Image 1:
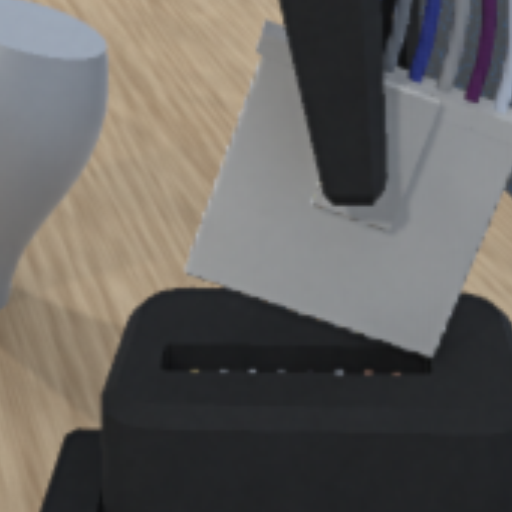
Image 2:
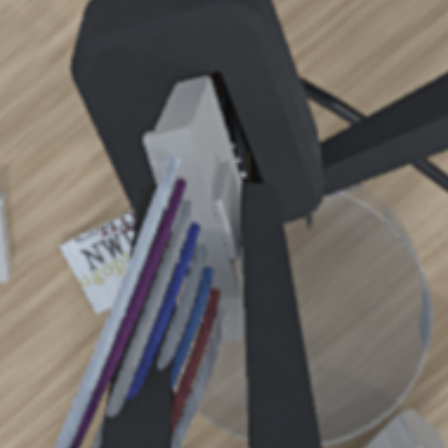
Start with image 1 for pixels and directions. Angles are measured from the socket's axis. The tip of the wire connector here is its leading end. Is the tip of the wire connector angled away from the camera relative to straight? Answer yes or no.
yes
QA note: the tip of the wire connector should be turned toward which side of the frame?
Right
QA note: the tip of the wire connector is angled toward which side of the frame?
Left
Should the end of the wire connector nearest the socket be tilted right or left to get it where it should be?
right
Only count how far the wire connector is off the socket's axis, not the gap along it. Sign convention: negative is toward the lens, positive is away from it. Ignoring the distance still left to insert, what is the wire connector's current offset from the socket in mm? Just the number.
1.3
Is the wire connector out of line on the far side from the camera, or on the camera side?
On the far side from the camera, 1.3 mm.
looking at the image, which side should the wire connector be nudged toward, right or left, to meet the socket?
left
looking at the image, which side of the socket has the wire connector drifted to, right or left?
right
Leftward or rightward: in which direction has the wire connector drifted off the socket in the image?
Rightward
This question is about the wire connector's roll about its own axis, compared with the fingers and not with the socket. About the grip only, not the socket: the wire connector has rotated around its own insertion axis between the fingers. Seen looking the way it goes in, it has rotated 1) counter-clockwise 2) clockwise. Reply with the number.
1
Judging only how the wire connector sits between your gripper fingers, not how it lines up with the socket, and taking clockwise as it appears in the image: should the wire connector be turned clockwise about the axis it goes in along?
Yes
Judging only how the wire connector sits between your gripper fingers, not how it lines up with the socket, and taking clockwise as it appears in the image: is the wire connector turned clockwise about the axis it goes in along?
No
